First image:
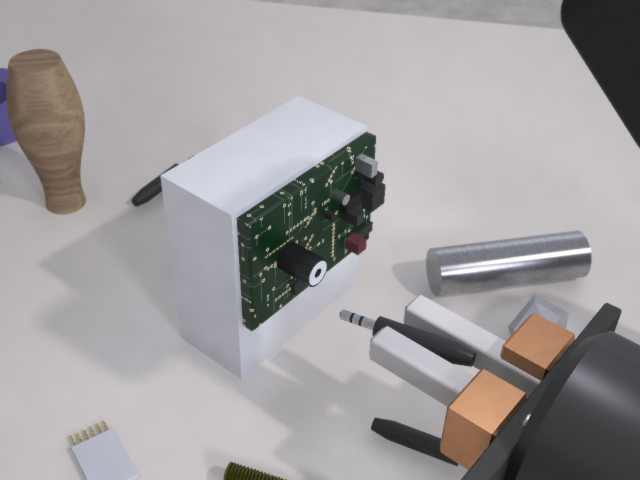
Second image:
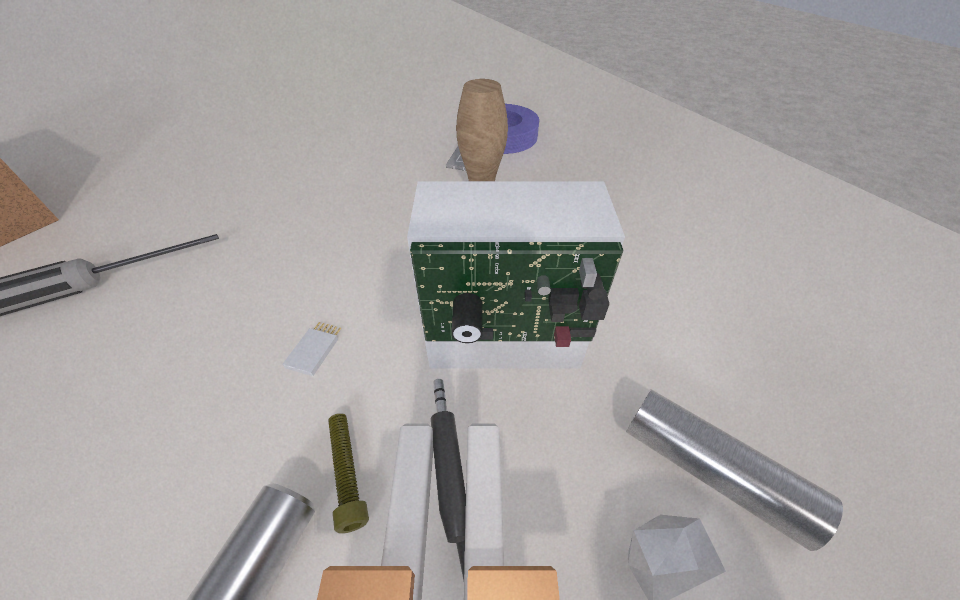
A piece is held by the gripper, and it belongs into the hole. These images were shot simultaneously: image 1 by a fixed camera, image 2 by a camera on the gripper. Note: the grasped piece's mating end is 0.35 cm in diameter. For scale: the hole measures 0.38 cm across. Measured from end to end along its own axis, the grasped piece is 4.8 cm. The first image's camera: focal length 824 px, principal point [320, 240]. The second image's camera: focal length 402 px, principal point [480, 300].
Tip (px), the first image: [340, 313]
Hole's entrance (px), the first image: [317, 273]
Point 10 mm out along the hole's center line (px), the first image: [339, 285]
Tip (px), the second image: [438, 380]
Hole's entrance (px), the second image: [466, 334]
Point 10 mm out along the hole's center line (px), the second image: [466, 357]
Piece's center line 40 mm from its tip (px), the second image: [453, 505]
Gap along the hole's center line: 18.1 mm
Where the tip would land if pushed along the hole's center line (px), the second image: [441, 337]
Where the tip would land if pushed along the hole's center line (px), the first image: [301, 290]
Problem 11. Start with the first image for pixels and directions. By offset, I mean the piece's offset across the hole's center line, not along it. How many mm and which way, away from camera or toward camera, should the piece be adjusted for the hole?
4.5 mm away from the camera.
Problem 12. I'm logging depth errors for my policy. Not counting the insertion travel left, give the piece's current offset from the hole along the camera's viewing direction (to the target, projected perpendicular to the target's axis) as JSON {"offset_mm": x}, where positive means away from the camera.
{"offset_mm": -4.5}
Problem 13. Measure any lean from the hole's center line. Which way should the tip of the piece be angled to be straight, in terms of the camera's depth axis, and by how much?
Away from the camera, 3°
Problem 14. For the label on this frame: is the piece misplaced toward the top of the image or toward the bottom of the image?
Bottom
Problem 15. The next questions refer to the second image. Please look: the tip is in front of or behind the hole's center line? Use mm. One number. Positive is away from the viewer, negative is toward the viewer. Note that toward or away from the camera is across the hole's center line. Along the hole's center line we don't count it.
2.6
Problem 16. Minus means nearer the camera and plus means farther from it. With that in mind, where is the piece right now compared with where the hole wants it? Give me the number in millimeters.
+2.6 mm
